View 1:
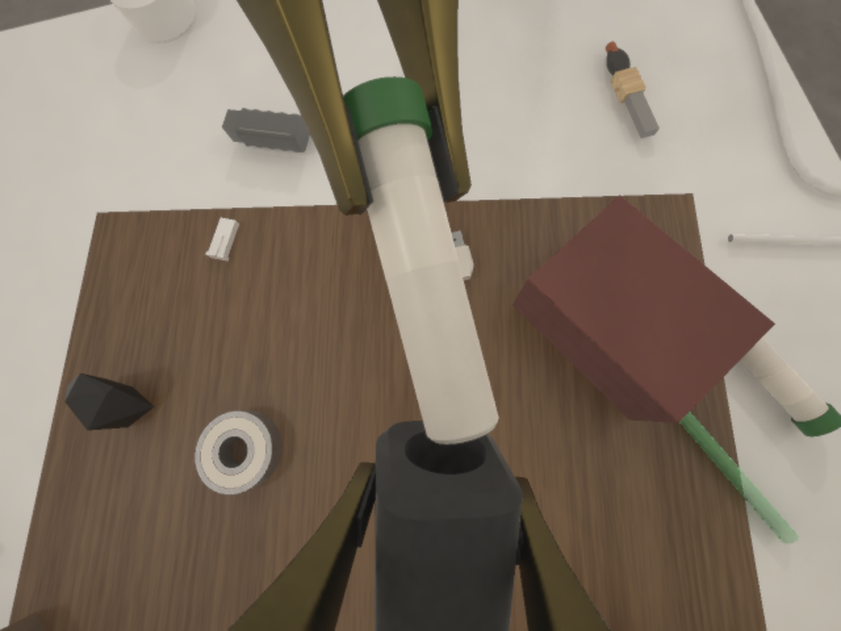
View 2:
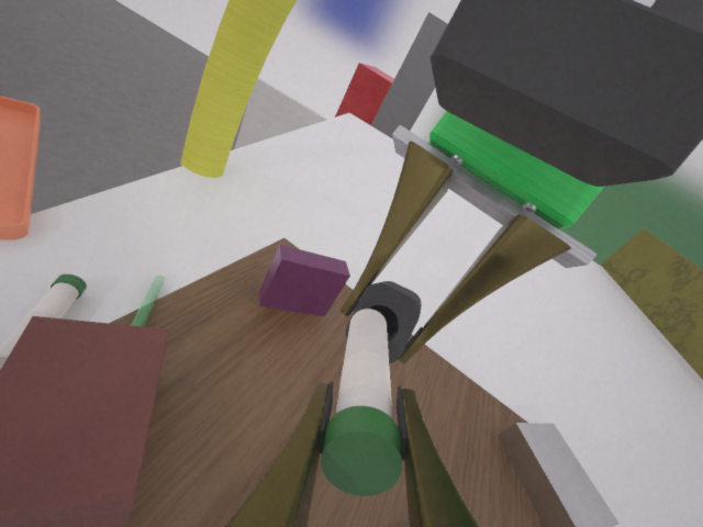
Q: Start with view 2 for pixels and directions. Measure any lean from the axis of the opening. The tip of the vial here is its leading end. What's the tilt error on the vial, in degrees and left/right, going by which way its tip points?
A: 8.2° left
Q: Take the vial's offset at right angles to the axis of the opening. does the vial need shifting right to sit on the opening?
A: yes
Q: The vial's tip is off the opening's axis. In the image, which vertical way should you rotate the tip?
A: Down
